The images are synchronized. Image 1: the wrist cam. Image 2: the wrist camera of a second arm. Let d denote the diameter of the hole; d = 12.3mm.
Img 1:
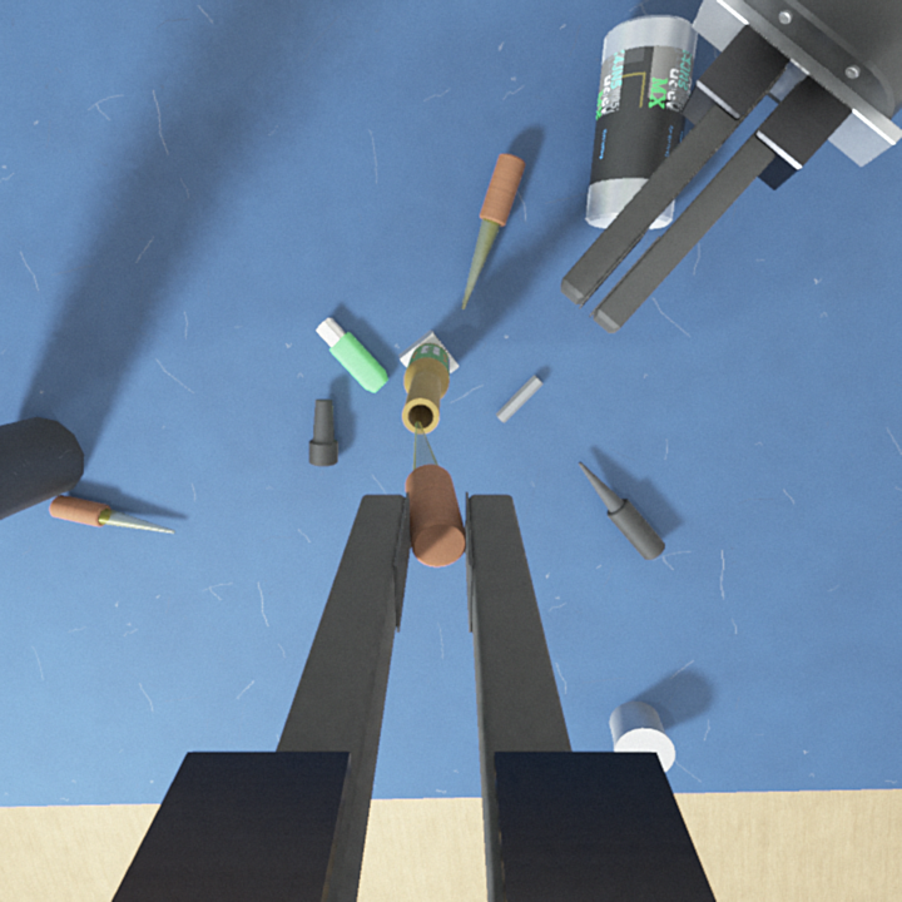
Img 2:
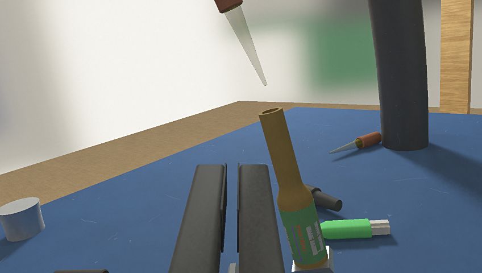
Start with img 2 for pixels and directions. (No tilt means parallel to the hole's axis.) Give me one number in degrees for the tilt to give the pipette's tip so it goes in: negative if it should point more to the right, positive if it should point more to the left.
+8°

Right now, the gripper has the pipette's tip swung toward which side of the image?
Right

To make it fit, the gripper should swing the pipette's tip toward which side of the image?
Left

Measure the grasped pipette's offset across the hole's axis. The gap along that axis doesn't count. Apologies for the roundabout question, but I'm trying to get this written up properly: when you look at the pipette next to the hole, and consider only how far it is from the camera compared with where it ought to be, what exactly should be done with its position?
Move it farther from the camera

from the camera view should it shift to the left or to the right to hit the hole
to the left

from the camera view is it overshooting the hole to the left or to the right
to the right

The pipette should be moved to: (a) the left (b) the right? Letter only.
a
